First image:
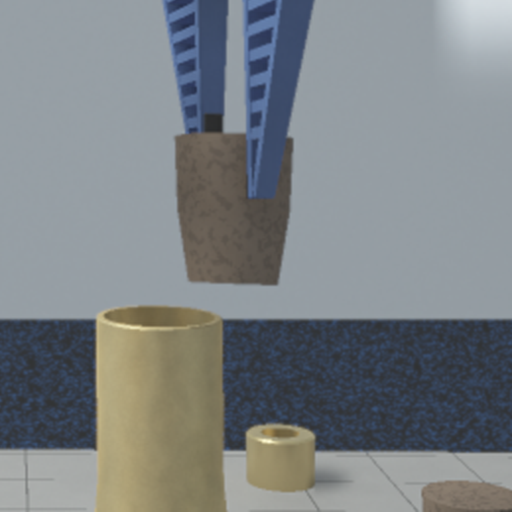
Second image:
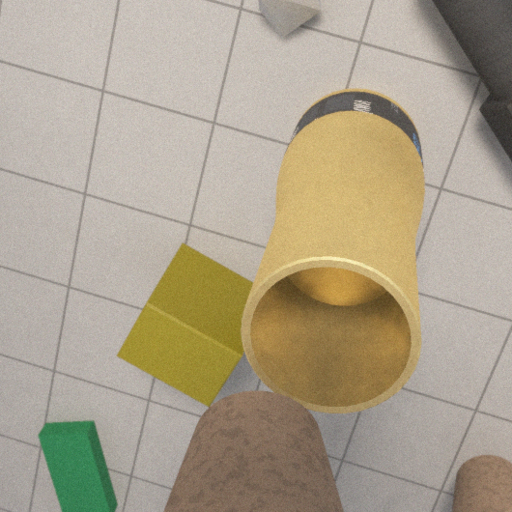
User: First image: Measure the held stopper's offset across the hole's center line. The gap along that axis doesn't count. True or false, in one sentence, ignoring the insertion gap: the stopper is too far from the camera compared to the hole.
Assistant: False, it is not too far from the camera.

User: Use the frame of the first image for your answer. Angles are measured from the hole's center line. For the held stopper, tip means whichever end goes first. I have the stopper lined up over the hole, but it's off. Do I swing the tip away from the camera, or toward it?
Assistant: Away from the camera.

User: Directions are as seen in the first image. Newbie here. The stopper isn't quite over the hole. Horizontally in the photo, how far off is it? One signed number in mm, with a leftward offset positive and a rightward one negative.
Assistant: -18 mm

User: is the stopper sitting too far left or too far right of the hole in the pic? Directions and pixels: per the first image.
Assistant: too far right

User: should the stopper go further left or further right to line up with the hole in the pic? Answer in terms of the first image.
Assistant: further left
